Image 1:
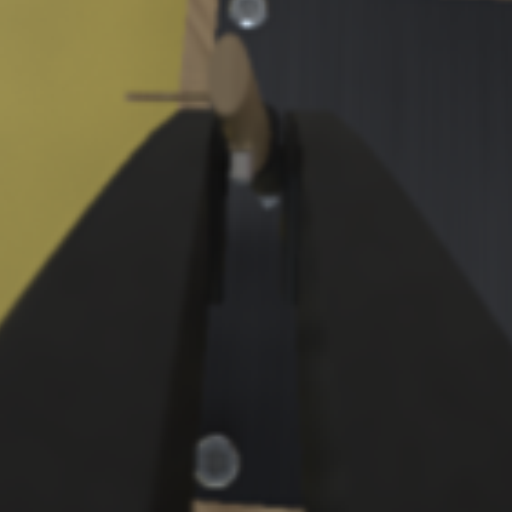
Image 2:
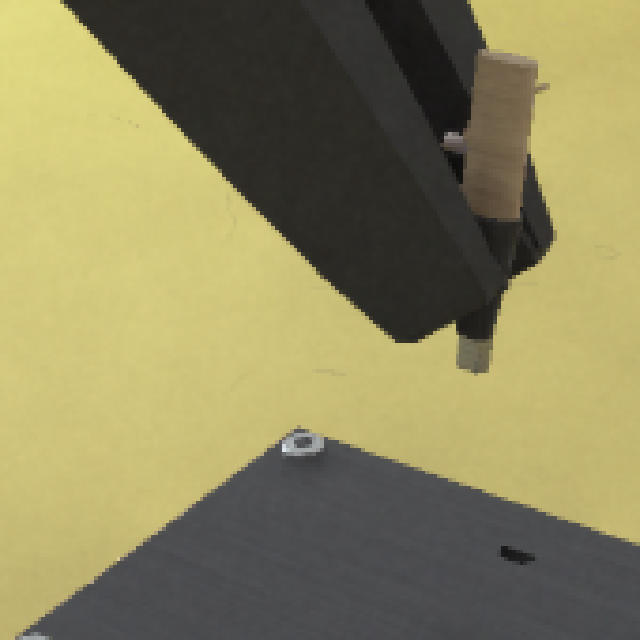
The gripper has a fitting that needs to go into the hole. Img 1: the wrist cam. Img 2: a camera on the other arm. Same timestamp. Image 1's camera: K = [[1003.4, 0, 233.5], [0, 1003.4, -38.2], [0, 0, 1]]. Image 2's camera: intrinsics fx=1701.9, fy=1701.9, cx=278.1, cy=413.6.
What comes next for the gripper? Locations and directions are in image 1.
Swing the fitting's top 6.9 degrees to the right and 5.0 degrees toward the bottom of the picture, pivoting on its leading end. Twist it 2.7 degrees clockwise, as seen from its top. Shift the fitting 1 mm to the right and 7 mm toward the top of the picture. Then slide it straight in.
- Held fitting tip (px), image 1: [271, 189]
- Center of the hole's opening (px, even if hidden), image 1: [271, 178]
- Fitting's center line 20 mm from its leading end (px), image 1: [254, 143]
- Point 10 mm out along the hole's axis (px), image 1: [273, 165]
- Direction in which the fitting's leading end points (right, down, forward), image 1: [0.13, 0.46, 0.88]
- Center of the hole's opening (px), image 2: [515, 555]
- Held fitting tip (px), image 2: [469, 368]
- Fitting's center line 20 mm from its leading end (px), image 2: [487, 227]
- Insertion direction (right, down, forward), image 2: [0.08, 0.85, 0.52]
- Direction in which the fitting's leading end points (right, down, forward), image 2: [-0.06, 0.88, 0.47]
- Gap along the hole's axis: 28 mm
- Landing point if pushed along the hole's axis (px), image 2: [474, 539]
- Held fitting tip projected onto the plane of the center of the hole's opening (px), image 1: [267, 221]
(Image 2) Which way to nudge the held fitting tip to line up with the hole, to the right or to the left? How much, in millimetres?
Right, 6 mm
